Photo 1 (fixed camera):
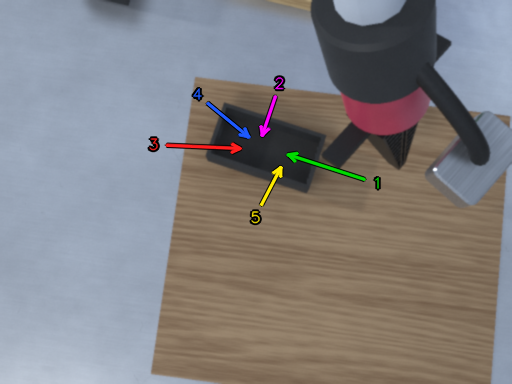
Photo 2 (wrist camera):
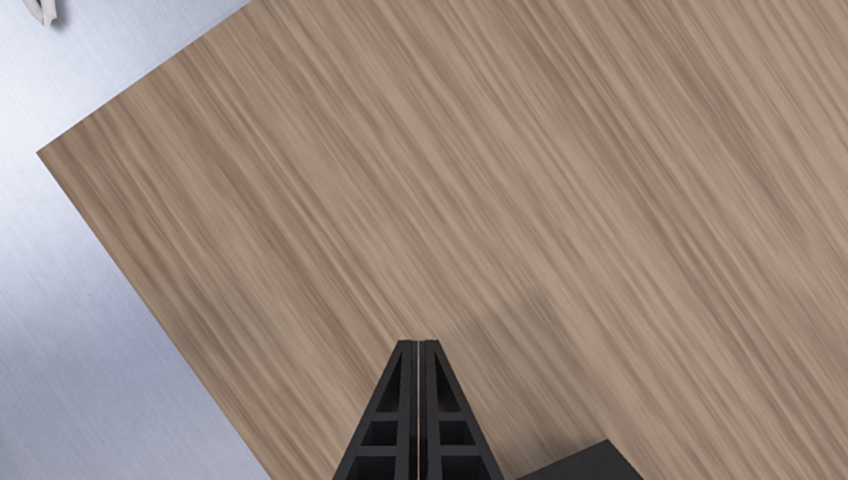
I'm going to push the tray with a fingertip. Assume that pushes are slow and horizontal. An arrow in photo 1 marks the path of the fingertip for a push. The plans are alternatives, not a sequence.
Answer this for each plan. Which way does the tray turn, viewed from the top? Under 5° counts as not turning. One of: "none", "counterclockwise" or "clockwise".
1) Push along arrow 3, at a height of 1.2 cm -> none
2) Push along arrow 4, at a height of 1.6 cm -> none
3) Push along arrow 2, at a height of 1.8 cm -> counterclockwise
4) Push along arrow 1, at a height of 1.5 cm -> none
